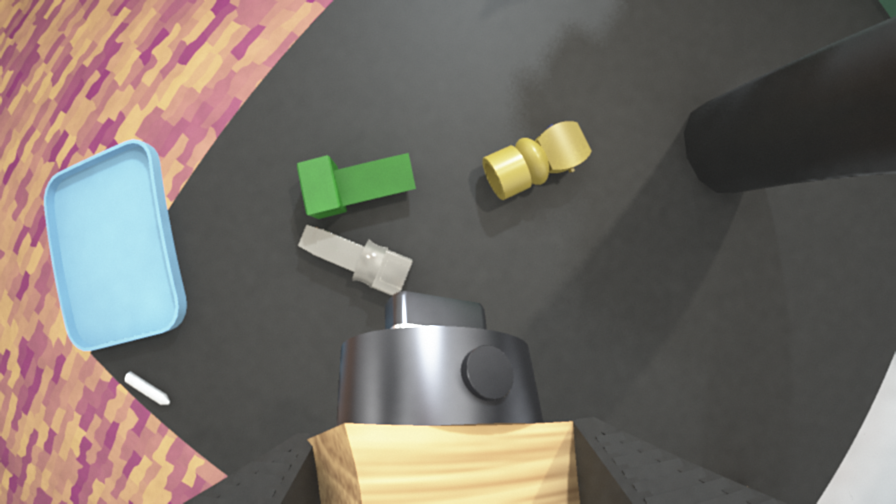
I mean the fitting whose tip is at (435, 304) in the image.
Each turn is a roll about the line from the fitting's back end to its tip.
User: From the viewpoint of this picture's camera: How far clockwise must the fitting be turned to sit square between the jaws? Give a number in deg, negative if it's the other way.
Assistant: -30.1
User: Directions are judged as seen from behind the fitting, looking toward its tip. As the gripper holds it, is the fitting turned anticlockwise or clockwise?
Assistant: Clockwise
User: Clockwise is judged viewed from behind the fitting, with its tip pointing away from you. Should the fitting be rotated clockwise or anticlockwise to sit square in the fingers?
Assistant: Anticlockwise
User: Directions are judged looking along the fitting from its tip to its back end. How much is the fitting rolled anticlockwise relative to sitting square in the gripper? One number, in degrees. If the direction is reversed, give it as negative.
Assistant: 30.1
